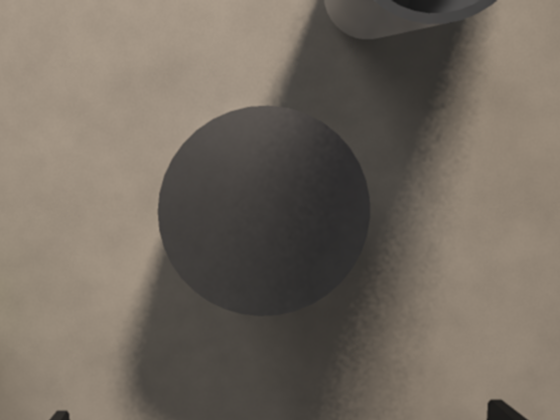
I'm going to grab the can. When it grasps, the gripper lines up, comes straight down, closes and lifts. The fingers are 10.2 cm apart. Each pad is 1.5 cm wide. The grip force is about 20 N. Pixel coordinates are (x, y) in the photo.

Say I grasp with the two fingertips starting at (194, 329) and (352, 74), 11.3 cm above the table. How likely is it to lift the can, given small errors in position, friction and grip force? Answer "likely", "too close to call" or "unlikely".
unlikely
